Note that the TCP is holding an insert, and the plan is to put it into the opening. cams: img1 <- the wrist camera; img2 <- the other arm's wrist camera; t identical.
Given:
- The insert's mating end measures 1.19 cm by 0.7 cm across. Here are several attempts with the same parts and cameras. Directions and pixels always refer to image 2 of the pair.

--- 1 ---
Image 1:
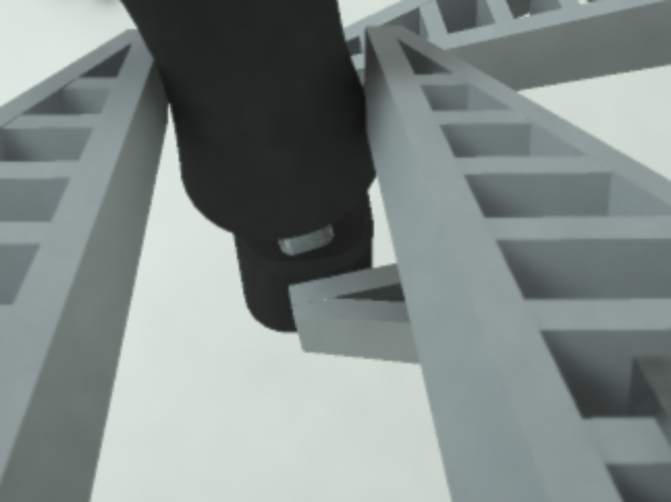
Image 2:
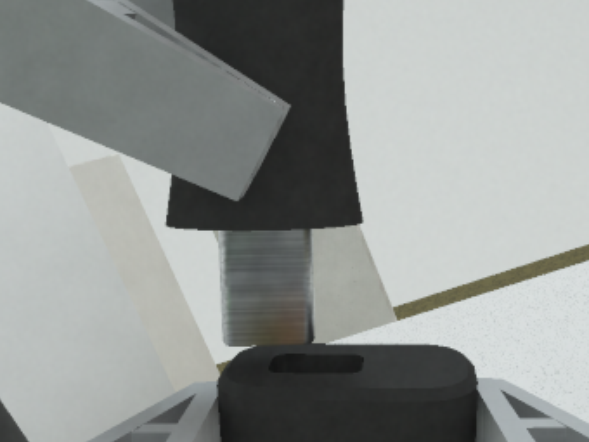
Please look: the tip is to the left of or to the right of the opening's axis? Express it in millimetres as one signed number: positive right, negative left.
-6
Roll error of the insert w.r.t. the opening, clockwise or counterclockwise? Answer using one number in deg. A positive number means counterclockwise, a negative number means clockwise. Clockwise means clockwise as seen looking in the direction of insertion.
+9
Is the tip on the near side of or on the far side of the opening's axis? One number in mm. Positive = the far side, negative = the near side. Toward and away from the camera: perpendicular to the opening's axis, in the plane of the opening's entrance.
+1
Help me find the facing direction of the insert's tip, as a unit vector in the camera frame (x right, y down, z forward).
[0.01, 0.98, 0.21]

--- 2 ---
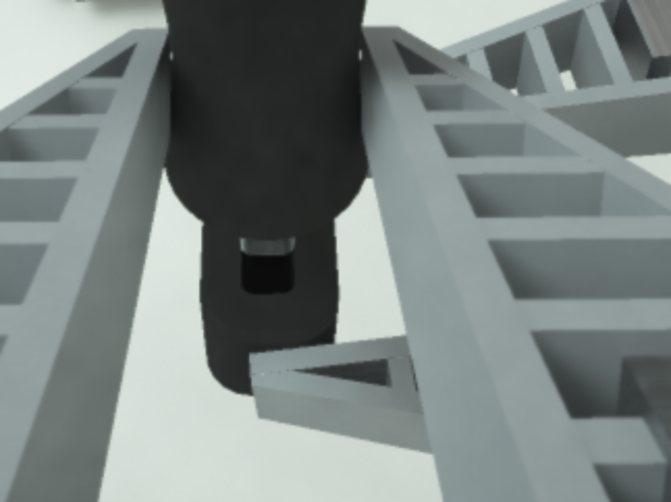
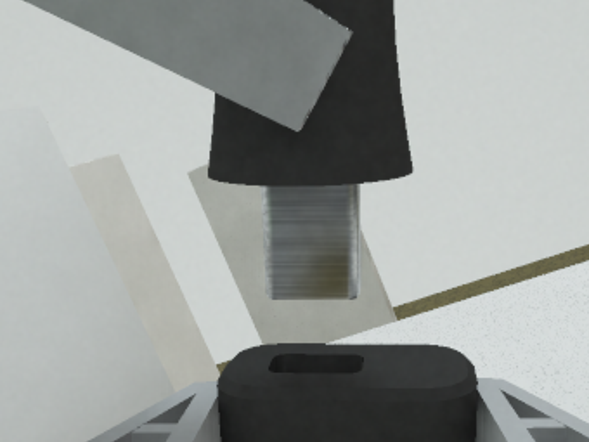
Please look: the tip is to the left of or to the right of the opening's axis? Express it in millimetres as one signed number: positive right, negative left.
0
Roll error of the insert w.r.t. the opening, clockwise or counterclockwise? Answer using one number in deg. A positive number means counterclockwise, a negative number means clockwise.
0
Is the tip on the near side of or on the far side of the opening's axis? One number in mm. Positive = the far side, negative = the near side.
0
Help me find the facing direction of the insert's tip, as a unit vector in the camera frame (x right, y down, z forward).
[0.02, 0.95, 0.31]

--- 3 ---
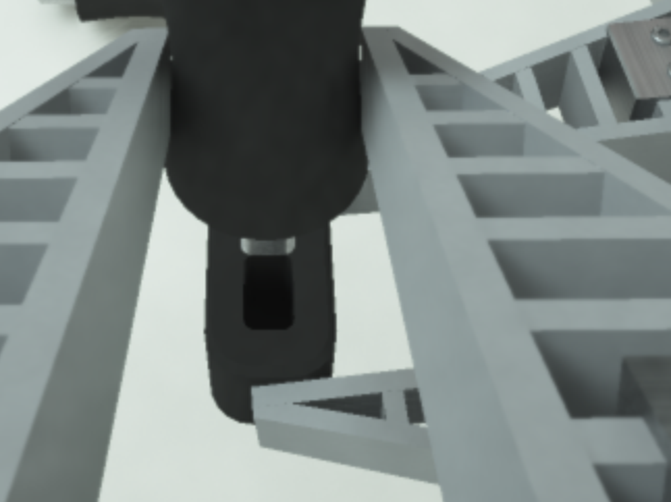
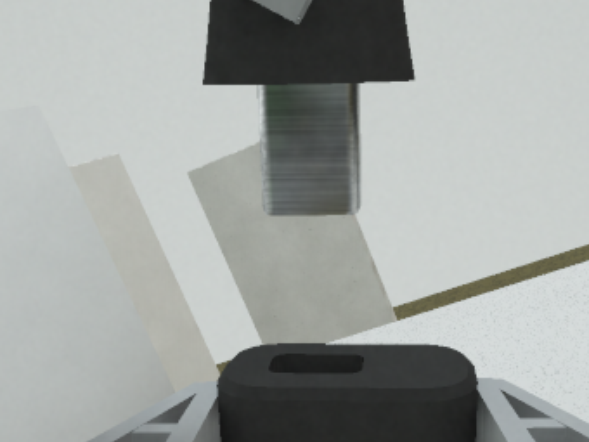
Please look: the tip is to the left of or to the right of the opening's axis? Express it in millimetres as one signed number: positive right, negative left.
0
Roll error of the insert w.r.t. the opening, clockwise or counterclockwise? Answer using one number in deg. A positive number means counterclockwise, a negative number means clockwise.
0
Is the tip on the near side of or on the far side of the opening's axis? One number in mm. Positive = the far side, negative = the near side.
0
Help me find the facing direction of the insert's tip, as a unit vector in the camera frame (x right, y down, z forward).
[0.02, 0.95, 0.31]

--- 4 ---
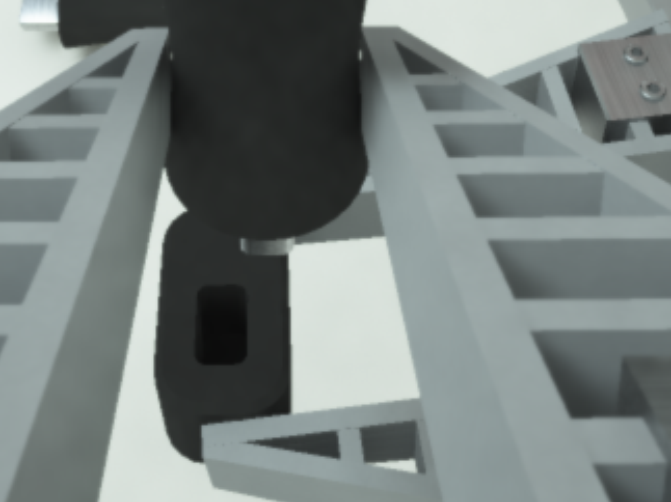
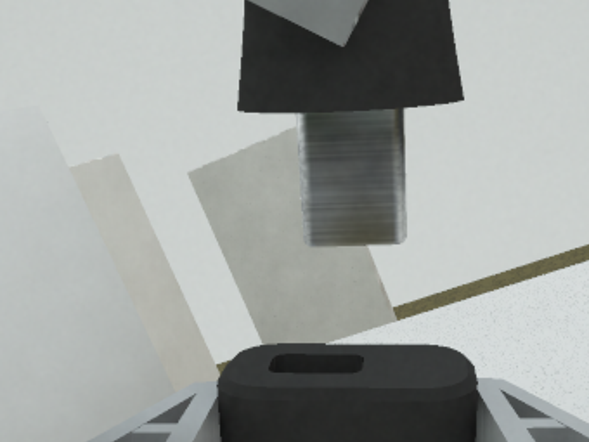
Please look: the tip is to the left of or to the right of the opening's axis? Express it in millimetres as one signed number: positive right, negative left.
+5
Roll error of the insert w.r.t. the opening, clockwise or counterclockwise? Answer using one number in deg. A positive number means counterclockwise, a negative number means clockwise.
0
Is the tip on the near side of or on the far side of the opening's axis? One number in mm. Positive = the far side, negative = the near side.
-7
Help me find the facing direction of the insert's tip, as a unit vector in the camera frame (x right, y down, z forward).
[0.05, 0.95, 0.32]
